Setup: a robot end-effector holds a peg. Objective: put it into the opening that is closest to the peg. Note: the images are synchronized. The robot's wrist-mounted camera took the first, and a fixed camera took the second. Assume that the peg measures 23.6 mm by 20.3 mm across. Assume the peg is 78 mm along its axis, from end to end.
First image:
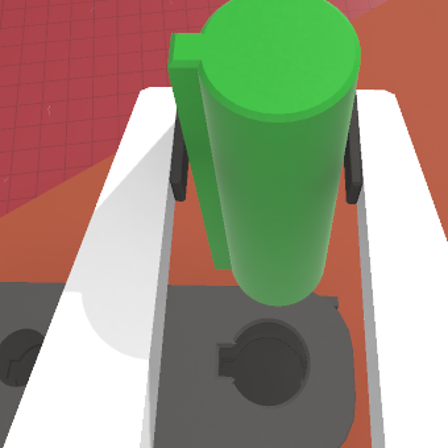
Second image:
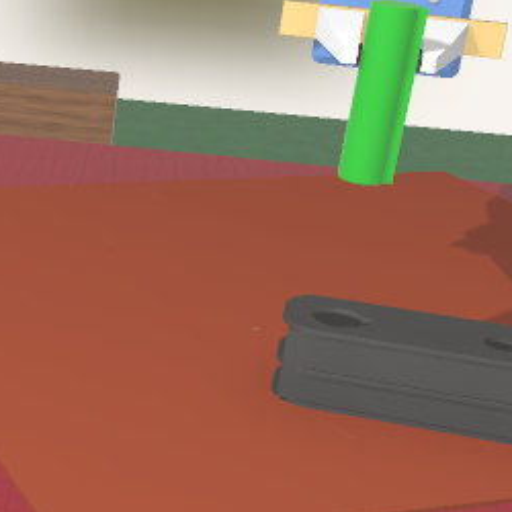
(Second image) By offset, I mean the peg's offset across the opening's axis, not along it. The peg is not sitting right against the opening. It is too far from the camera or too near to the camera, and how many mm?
Too near to the camera, by 8.1 mm.
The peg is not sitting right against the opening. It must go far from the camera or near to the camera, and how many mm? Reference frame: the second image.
Far from the camera, by 8.1 mm.
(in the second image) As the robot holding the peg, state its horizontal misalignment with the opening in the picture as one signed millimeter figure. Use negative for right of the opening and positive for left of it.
+1.3 mm
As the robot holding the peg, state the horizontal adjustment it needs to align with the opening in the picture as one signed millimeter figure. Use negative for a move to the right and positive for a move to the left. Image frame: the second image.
-1.3 mm
